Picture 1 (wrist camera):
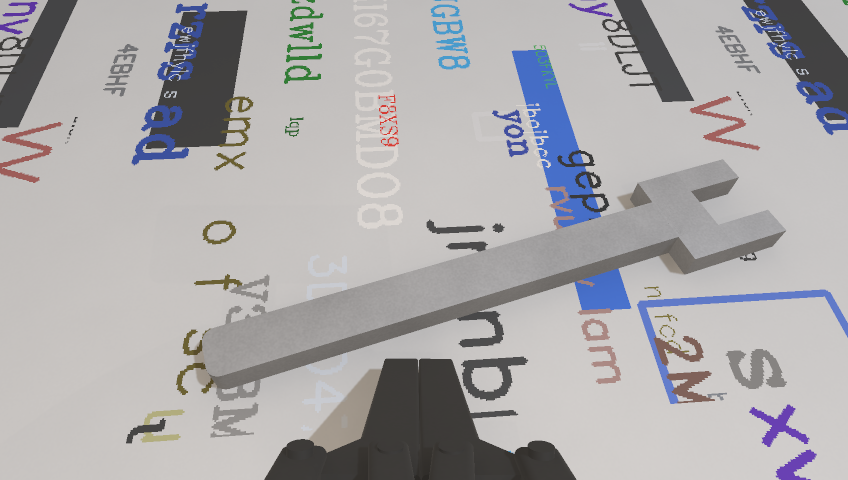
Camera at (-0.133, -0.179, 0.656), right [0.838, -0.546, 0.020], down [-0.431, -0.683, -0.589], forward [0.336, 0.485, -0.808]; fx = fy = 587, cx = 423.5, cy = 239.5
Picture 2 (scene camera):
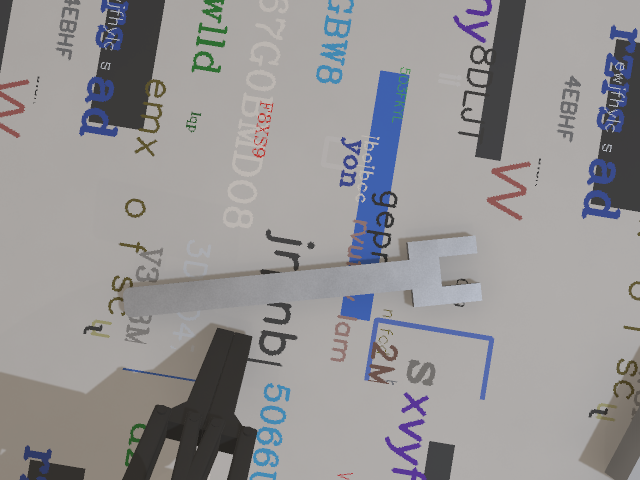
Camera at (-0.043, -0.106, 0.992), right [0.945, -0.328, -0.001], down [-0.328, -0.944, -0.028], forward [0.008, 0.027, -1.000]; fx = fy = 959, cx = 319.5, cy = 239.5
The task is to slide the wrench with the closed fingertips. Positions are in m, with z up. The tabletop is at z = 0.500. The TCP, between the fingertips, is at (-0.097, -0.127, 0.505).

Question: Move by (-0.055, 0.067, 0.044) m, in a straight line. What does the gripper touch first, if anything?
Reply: Nothing

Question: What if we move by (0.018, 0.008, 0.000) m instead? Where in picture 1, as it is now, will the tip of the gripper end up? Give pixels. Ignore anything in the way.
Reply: (455, 326)

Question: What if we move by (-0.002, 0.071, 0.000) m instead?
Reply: (297, 211)

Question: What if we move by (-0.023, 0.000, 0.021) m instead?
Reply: (332, 398)
